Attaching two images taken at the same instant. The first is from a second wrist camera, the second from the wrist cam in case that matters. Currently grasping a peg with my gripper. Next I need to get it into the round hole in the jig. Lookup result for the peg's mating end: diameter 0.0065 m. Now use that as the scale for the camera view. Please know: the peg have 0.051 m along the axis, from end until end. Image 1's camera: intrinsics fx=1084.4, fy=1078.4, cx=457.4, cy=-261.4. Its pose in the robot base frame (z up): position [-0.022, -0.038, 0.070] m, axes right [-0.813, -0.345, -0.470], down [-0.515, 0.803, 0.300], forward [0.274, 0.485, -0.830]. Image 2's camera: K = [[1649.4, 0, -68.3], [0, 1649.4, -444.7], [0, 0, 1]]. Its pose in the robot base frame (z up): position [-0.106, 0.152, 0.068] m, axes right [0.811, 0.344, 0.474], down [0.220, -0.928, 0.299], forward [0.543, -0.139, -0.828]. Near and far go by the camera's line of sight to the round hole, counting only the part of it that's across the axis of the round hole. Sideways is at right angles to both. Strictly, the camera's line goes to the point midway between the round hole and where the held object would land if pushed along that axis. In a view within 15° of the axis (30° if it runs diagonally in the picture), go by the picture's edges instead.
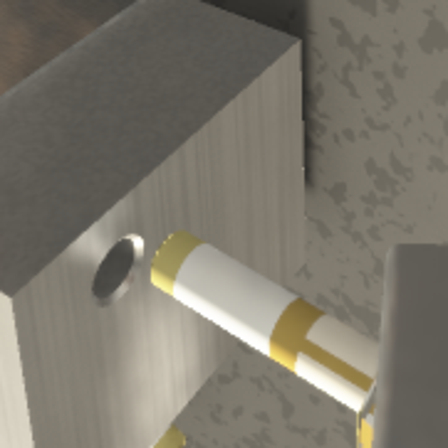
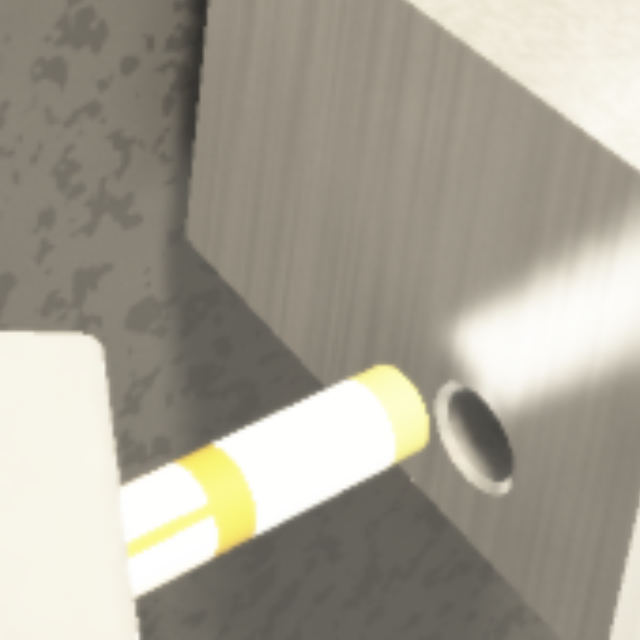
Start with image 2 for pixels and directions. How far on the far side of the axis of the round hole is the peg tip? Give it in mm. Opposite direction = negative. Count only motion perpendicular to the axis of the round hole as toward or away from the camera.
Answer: 2.3
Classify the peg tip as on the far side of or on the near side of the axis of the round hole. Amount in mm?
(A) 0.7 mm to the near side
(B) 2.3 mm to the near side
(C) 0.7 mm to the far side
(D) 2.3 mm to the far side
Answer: D
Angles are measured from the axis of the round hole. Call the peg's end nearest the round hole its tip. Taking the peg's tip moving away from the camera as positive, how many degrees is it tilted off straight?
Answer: 3.1°
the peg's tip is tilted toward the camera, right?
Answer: no
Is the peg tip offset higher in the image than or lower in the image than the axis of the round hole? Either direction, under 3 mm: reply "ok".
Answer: Higher
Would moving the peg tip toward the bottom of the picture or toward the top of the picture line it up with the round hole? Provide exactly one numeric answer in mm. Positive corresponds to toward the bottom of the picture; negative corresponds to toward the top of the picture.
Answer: 4.1
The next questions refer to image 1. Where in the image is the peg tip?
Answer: [167, 255]
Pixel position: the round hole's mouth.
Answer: [118, 270]
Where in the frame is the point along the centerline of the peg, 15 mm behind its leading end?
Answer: [267, 315]
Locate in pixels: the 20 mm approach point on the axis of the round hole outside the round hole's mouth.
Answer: [257, 345]
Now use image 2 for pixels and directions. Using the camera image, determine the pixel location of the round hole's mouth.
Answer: [473, 438]
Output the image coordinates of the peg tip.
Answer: [401, 406]
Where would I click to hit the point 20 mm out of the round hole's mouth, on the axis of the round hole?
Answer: [270, 541]
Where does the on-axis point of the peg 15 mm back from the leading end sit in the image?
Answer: [256, 477]
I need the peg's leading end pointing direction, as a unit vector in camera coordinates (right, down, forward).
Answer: [0.86, -0.10, 0.50]
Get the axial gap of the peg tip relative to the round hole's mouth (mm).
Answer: 3.1
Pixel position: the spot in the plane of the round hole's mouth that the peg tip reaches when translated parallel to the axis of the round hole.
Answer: [430, 391]
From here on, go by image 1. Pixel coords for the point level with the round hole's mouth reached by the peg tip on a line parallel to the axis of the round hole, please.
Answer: [147, 244]
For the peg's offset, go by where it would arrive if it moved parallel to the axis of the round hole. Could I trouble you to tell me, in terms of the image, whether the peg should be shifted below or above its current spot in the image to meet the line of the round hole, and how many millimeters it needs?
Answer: Below, 3.7 mm
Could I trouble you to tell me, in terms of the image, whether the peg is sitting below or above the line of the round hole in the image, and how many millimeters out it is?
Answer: Above, 3.7 mm
